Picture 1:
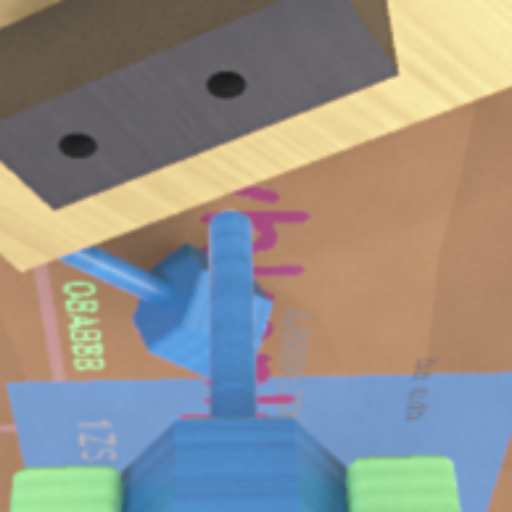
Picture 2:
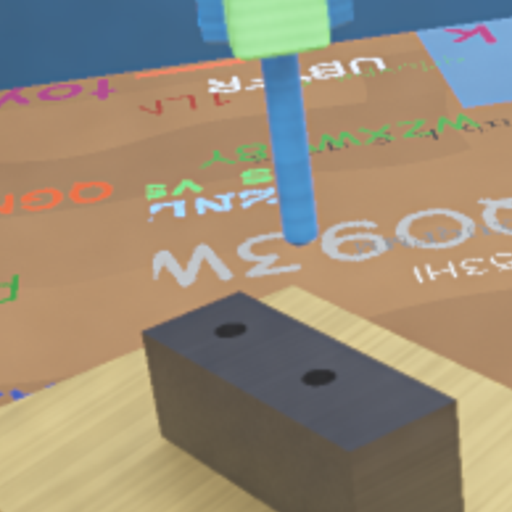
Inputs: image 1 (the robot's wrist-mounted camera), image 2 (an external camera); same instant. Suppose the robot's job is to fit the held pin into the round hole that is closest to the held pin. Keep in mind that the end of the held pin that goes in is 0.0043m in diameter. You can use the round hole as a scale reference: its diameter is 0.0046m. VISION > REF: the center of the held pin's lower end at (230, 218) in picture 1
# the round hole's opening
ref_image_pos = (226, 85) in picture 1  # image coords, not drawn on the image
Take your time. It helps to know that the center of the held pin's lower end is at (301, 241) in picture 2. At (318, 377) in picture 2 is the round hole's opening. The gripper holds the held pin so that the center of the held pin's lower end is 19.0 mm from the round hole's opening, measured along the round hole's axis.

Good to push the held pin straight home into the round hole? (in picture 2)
Yes. It's lined up and straight, so push it straight in.
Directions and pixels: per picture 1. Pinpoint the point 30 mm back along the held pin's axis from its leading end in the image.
(235, 501)
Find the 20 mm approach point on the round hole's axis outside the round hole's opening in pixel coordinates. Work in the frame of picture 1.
(229, 226)
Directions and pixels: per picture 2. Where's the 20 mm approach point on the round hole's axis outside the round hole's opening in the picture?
(301, 233)
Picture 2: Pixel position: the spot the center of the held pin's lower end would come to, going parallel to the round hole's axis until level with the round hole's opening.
(318, 378)
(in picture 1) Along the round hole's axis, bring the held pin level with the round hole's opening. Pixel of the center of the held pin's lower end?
(227, 85)
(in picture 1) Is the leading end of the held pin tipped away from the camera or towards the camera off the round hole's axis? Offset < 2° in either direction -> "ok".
ok
